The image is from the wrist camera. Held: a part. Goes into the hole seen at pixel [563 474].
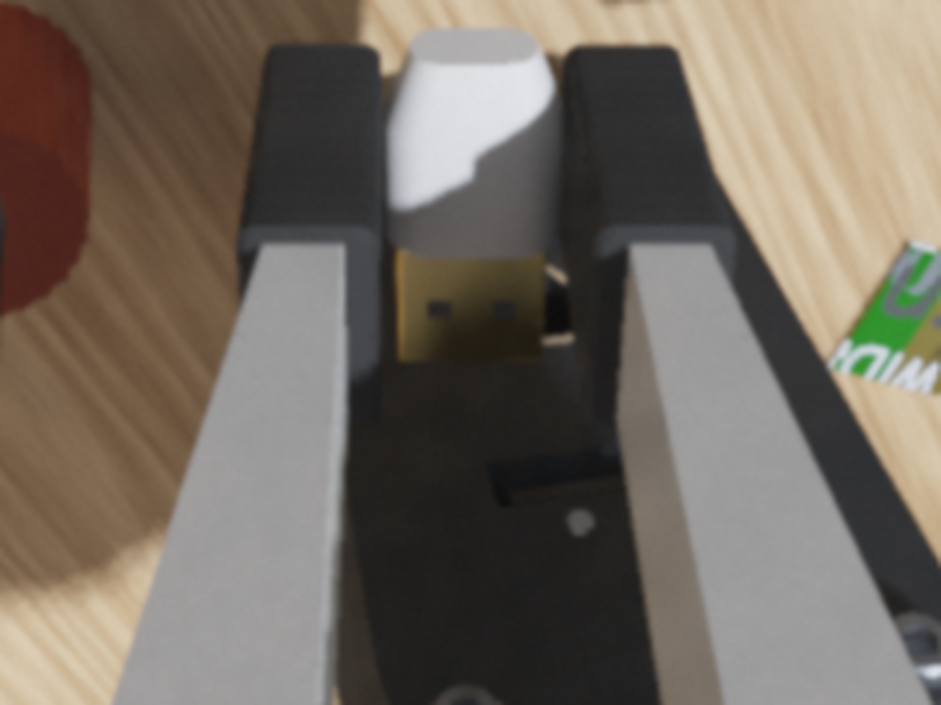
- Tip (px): [469, 344]
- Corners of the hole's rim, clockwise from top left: [485, 462], [627, 442], [644, 486], [497, 507]
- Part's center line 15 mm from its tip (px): [471, 198]
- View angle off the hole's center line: 44 degrees
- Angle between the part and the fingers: 91 degrees
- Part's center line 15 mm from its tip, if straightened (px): [470, 200]
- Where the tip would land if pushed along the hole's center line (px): [469, 413]
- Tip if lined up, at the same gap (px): [566, 402]

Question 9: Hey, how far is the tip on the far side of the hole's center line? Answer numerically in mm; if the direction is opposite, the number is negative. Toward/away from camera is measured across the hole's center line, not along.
6.2

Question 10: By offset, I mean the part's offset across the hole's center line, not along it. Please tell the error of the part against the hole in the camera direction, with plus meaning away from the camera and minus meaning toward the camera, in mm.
+6.2 mm

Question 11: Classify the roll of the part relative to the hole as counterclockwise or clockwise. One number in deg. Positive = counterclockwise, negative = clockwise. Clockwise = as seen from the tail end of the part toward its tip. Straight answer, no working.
-10
